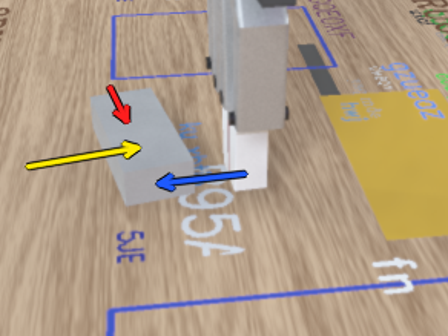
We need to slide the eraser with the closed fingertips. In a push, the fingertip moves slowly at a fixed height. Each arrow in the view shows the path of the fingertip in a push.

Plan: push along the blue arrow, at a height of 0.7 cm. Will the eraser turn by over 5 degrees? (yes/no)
yes

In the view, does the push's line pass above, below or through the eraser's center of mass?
Below it

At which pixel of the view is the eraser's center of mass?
[139, 142]

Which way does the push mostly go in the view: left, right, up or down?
left

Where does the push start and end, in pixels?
From [244, 173] to [159, 183]
